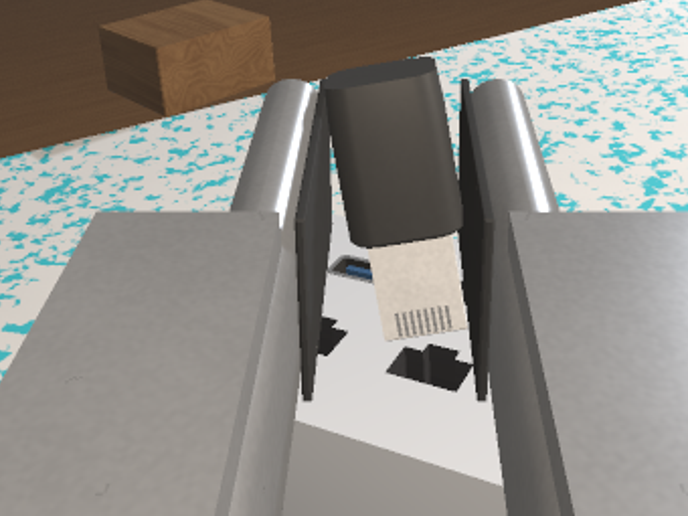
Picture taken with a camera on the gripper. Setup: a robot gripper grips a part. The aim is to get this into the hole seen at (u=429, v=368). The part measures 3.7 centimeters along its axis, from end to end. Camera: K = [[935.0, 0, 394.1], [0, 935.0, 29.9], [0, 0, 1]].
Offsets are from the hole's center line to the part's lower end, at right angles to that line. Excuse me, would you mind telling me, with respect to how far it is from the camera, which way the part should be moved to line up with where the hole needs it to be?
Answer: Farther from the camera
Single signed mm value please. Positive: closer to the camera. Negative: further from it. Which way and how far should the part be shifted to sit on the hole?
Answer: -10.3
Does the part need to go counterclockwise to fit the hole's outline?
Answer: No
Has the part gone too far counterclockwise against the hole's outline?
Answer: Yes
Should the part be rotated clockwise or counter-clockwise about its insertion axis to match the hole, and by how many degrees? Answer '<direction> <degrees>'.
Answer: clockwise 26
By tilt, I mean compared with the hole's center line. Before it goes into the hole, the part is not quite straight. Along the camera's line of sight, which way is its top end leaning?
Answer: Away from the camera
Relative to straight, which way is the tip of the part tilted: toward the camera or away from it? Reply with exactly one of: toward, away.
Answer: toward
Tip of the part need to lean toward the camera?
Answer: No
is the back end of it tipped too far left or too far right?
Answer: left
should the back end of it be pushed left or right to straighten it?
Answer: right
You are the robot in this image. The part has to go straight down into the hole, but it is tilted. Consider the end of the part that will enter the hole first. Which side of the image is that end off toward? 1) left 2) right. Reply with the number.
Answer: 2
